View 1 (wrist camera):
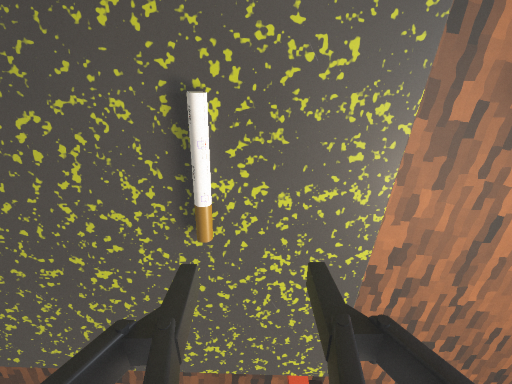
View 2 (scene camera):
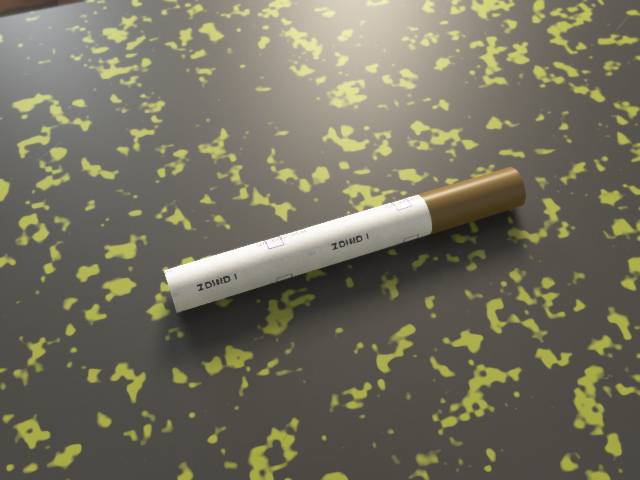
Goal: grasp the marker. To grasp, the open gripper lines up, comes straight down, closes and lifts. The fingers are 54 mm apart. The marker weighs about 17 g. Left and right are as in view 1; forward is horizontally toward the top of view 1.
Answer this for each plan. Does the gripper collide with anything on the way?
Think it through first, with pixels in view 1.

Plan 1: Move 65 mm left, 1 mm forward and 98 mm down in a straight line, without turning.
Path of the gripper's tip: (253, 275) to (173, 192)
Height above the table: 132 mm to 35 mm
Nothing is in the way.
Answer: No
